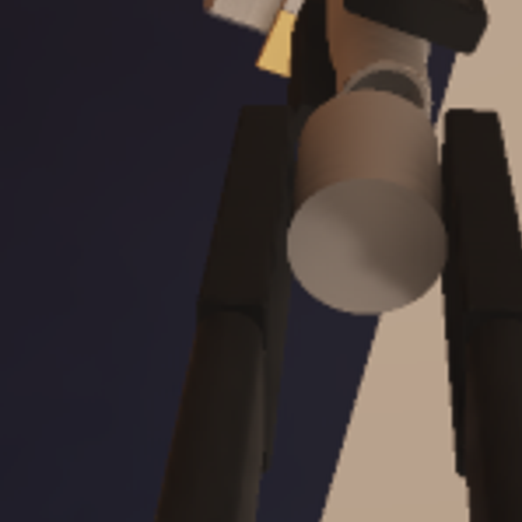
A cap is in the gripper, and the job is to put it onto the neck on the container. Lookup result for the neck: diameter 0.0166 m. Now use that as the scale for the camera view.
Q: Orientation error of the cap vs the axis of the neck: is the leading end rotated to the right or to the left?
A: right
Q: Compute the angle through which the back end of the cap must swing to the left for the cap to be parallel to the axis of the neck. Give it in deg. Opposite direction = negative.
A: -2.8
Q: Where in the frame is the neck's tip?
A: (384, 104)
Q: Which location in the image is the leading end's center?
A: (368, 150)
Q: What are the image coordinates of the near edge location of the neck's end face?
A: (381, 62)
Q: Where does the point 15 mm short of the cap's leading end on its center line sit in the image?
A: (367, 213)
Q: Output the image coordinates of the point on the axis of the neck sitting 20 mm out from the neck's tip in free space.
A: (391, 179)
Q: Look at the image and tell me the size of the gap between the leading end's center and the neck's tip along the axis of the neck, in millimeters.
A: 12
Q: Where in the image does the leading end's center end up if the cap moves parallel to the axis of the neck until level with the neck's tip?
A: (366, 109)
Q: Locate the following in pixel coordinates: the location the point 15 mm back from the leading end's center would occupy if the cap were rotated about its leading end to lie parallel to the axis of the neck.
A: (372, 213)
